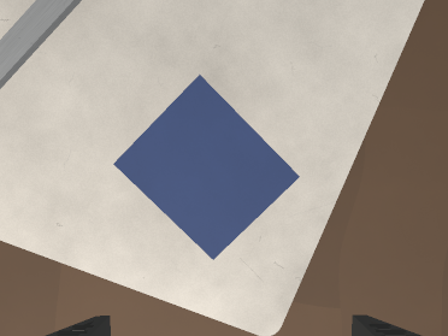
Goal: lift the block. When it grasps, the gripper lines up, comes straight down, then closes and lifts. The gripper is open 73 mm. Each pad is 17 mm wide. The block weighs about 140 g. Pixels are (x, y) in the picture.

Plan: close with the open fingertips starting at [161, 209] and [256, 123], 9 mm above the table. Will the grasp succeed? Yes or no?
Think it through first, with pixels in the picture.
Way in: clear.
The fingers overlap it by 26 mm from their tips.
Width at the pads: 63 mm
Once gripped, the pads press on it head-on.
Weight: about 140 g
Center of mass: [208, 166], 1 mm horizontally from the middle of where it's gripped
The pads can hold that.
Answer: Yes
